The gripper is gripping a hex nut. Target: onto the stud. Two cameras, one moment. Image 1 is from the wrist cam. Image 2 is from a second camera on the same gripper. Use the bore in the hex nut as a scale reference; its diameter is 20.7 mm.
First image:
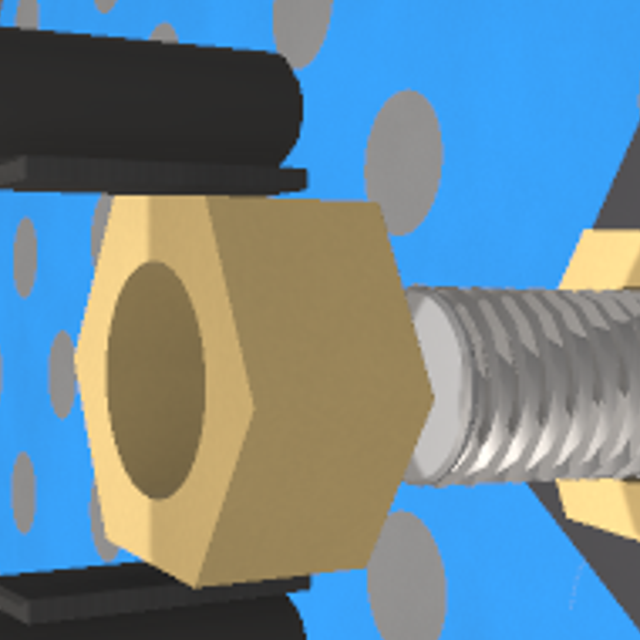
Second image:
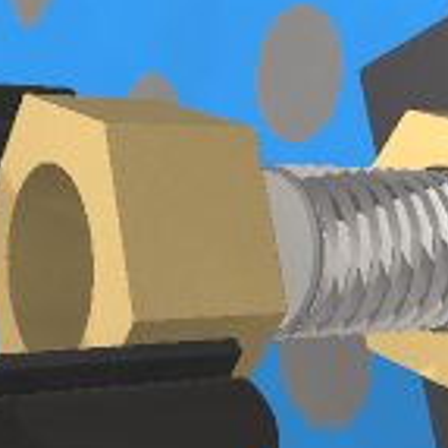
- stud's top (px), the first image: (409, 385)
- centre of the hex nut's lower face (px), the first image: (319, 374)
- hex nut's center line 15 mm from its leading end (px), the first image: (173, 379)
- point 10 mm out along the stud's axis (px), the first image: (318, 386)
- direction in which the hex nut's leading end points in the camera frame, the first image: [0.87, 0.00, 0.49]
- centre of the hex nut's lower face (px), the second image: (190, 260)
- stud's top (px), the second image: (261, 251)
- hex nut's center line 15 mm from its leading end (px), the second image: (65, 264)
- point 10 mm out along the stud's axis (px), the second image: (187, 252)
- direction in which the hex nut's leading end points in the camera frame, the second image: [0.87, 0.00, 0.49]
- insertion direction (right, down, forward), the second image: [0.85, 0.01, 0.53]
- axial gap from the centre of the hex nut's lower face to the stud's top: 1.00 cm
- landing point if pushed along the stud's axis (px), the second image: (264, 259)
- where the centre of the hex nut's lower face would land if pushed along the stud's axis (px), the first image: (411, 374)

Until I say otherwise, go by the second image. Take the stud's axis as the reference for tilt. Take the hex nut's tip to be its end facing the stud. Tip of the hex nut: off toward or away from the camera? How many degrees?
Toward, 3°

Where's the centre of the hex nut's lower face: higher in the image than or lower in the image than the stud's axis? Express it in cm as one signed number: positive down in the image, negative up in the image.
0.10

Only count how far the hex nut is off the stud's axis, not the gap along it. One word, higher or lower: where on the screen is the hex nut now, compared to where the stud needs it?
lower

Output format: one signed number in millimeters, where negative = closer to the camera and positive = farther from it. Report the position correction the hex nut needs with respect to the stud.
0.7

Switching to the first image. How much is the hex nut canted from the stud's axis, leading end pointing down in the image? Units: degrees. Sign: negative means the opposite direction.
-2

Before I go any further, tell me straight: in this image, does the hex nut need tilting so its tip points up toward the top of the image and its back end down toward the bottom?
No
